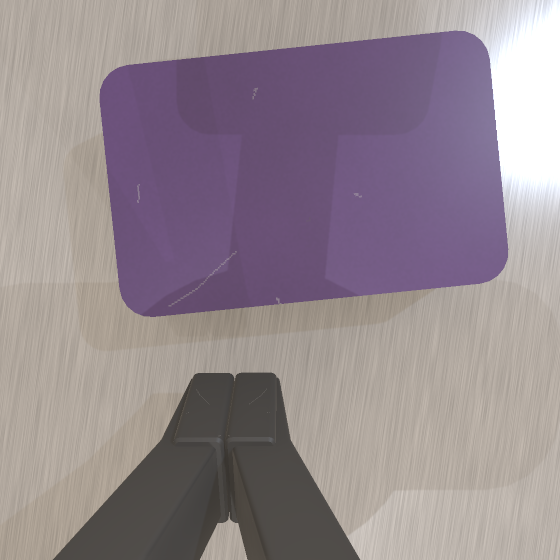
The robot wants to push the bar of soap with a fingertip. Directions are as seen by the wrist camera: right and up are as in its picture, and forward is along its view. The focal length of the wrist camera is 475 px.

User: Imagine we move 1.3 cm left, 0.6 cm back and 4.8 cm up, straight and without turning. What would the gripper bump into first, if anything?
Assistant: The bar of soap

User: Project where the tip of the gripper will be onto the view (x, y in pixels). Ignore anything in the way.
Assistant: (169, 182)

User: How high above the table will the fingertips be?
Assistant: 2.0 cm
